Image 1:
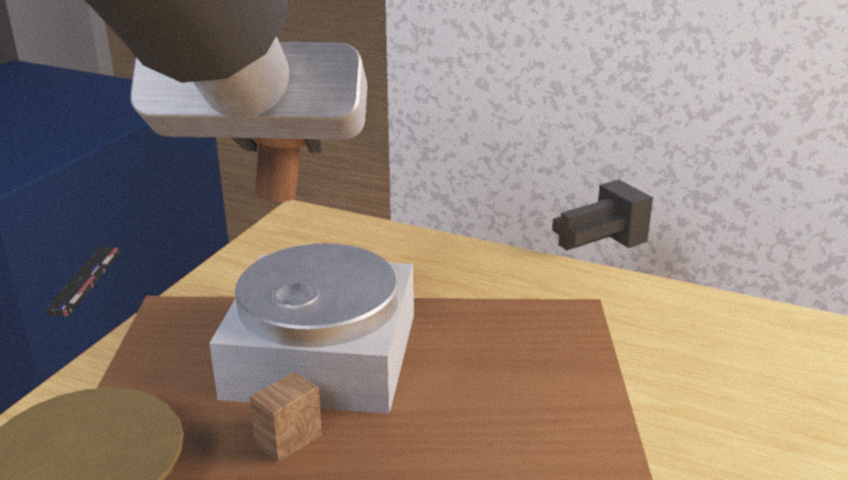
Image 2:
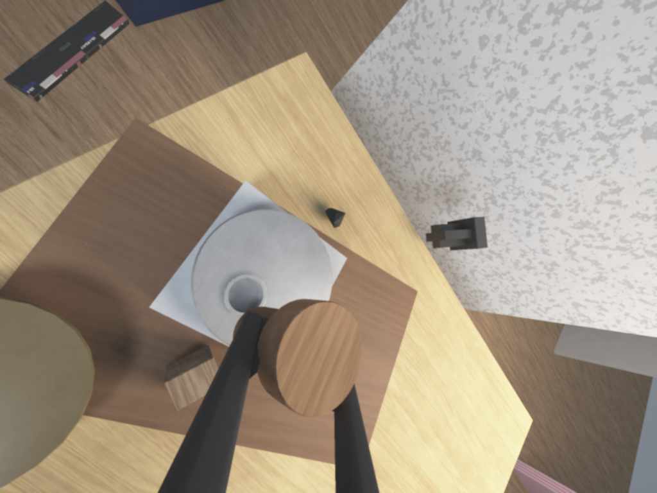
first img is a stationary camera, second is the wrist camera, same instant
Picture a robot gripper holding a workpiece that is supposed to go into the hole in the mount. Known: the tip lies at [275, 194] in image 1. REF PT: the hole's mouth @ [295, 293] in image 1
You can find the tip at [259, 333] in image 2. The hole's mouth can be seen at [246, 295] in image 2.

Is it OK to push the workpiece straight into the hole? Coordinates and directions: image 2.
No. Tilt the workpiece's rear end 10° left and 2° down in the image, pivoting on its tip. Move the workpiece 11.1 mm right and 10.7 mm up in the image. Then push it straight in.
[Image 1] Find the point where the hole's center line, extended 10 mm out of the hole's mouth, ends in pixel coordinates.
[294, 281]
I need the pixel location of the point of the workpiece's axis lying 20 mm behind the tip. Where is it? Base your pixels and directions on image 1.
[277, 166]
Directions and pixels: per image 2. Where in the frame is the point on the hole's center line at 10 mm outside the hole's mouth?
[249, 296]
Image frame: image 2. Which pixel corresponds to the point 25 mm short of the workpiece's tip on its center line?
[284, 342]
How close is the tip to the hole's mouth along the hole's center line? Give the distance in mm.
85.7 mm
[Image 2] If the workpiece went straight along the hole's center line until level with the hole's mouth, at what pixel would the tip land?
[231, 309]
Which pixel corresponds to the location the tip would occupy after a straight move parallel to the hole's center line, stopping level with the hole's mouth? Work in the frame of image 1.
[285, 304]
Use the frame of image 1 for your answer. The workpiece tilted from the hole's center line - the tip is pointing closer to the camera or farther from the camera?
Closer
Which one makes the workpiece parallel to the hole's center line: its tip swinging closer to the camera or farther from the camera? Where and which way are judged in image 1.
Farther
